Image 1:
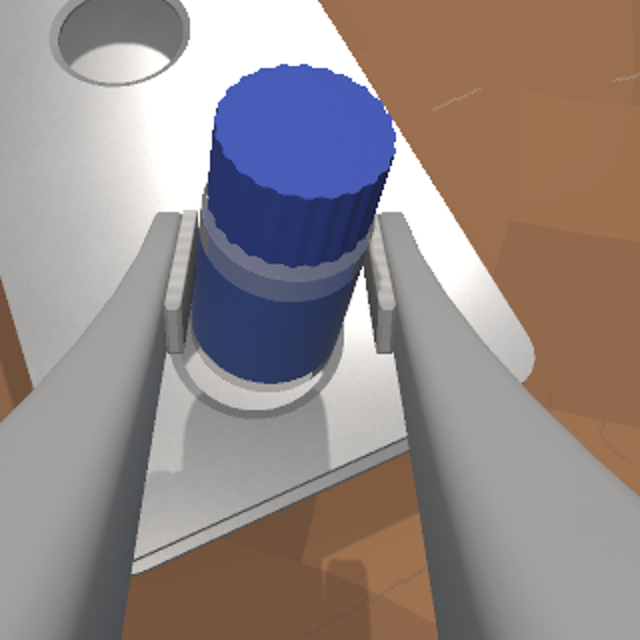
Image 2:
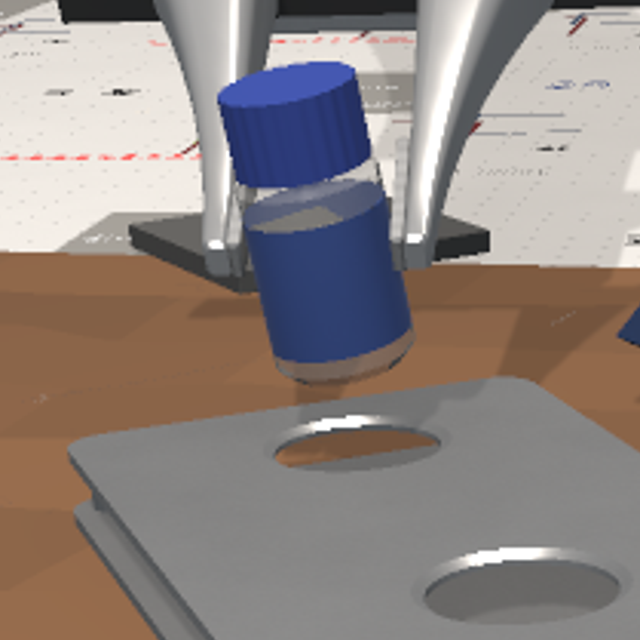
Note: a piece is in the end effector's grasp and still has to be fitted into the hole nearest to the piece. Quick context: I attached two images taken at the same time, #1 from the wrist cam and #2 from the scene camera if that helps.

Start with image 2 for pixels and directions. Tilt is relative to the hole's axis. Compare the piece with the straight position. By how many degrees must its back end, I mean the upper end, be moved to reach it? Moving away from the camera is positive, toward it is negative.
+7°
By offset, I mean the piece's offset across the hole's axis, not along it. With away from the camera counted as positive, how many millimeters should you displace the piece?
-4.7 mm
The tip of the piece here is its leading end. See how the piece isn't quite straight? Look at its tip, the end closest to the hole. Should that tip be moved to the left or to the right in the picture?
Left
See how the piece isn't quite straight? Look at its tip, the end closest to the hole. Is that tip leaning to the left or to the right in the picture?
Right
